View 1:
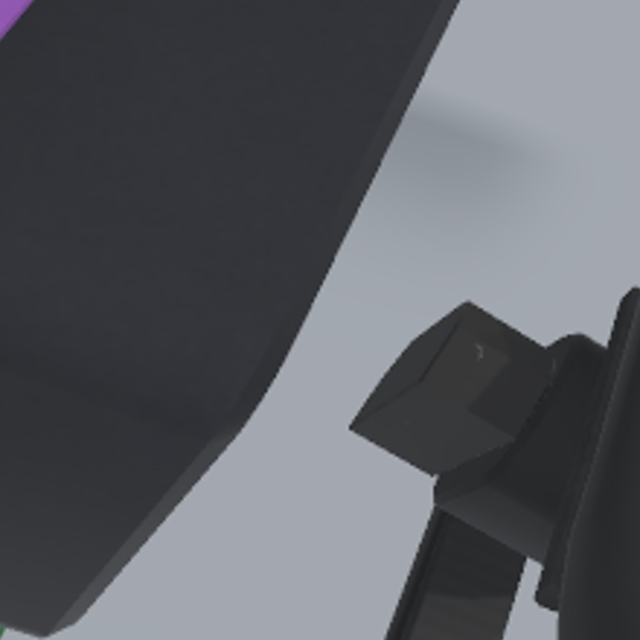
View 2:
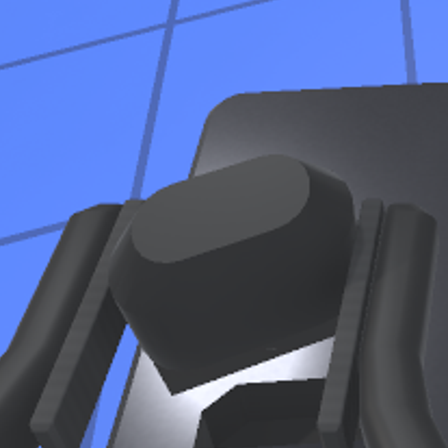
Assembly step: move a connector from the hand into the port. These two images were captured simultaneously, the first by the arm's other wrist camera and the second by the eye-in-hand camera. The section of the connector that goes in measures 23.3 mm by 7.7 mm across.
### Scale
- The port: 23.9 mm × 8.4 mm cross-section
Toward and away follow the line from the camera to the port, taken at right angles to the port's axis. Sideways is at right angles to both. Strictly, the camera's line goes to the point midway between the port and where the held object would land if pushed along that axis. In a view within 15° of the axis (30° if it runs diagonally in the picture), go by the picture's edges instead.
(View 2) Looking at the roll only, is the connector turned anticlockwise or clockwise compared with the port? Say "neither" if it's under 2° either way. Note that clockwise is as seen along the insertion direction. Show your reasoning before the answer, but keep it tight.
Across its leading end, its midline runs from x=168, y=365 to x=365, y=294
Matched to the port, that would run from x=170, y=335 to x=367, y=322
So it's rolled about 18° anticlockwise
Final answer: Anticlockwise
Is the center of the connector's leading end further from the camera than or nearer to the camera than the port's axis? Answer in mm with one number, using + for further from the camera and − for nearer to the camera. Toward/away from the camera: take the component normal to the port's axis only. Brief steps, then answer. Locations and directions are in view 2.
View 2: leading end at x=269, y=328, port at x=299, y=411
View 1: leading end at x=409, y=362, port at x=239, y=362
Let g be the gap along the axis, d the offset away from view 2's camera, and s the offset to the right in view 2
s ≈ -0.9 mm
In view 2 it looks 9.8 mm out along the axis: 0.55 g + 0.84 d = 9.8
In view 1 it looks 11.2 mm out along the axis: 1.0 g - 0.01 d - 0.1 s = 11.2
Solving: g = 11.2 mm, d = 4.4 mm
Final answer: +4.4
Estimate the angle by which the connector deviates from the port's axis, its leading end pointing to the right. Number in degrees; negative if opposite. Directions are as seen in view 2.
+3
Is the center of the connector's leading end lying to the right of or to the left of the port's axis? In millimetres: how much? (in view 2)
0.9 mm left
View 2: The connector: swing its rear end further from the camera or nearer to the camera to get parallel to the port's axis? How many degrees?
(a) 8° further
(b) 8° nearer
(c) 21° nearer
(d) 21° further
a
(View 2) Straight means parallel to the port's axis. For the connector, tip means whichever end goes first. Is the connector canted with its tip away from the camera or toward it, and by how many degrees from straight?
Tip away from the camera, 8°
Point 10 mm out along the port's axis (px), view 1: x=365, y=411
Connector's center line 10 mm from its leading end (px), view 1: x=516, y=425
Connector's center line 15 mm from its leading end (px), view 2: x=245, y=265
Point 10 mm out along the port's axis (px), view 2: x=286, y=362
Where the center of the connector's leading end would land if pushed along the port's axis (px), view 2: x=283, y=383
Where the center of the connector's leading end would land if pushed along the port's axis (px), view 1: x=272, y=306
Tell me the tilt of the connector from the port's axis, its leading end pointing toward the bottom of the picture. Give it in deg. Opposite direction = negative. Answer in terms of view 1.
-8
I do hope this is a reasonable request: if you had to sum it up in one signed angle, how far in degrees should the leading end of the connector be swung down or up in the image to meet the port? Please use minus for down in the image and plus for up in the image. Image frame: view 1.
-8°
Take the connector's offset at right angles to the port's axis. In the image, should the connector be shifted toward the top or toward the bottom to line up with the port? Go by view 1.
Toward the bottom
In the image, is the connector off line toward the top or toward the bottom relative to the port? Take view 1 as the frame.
Toward the top
